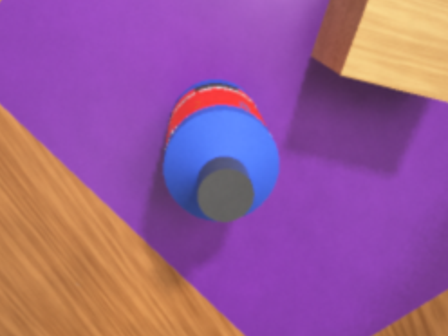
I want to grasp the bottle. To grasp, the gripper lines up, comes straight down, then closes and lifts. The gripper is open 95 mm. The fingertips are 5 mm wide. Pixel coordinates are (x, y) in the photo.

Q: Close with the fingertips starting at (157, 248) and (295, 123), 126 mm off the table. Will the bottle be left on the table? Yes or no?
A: No
